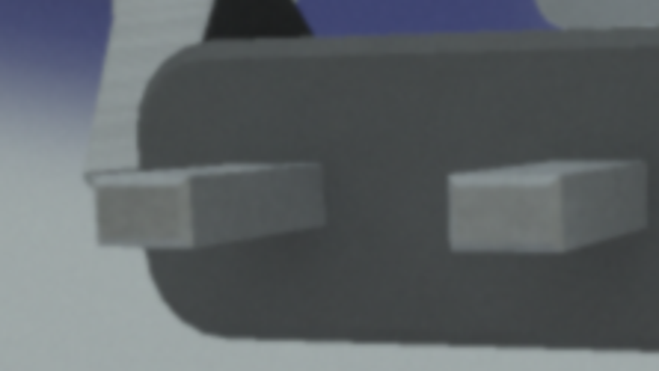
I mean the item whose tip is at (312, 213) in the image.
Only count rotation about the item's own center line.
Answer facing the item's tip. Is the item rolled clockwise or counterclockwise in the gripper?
clockwise

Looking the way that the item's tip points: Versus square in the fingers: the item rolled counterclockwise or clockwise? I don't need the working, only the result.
counterclockwise

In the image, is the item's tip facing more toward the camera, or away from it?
toward

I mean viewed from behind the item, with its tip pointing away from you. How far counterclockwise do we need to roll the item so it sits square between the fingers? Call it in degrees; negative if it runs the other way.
-4

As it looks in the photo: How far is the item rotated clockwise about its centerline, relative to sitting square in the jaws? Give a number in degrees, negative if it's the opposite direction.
+4
